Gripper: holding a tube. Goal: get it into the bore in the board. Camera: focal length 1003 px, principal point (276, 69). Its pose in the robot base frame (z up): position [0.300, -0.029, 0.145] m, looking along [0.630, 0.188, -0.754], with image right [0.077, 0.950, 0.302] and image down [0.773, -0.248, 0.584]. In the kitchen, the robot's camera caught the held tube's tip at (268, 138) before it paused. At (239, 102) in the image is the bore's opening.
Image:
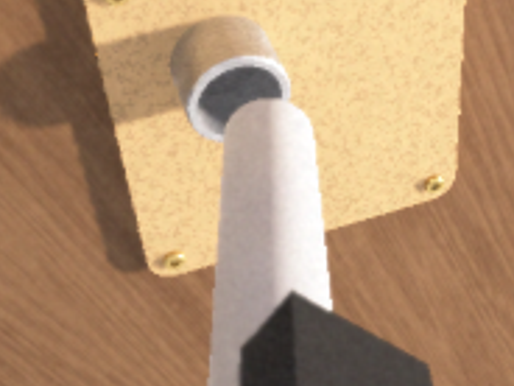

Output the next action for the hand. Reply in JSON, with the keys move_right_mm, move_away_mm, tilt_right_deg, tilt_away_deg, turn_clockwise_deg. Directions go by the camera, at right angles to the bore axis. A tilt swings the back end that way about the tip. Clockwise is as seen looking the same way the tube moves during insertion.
{"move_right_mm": -1.8, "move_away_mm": 1.5, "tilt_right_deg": 11, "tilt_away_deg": 18, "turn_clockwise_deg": 0}
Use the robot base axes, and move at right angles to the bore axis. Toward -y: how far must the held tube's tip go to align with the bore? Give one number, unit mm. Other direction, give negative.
+1.4
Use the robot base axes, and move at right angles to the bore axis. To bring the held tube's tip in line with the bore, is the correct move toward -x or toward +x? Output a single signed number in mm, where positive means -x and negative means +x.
-1.9
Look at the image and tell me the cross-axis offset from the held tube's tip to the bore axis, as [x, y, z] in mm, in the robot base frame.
[1.9, -1.4, 0.0]
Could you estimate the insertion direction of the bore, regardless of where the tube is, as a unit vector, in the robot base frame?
[0.00, 0.00, -1.00]
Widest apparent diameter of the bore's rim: 88 px
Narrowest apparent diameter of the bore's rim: 66 px
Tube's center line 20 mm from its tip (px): (269, 206)
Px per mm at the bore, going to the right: 5.9
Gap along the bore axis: 12.6 mm
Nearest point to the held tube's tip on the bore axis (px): (261, 149)
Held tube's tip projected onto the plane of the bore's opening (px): (246, 91)
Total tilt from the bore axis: 21 deg
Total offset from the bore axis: 2.4 mm
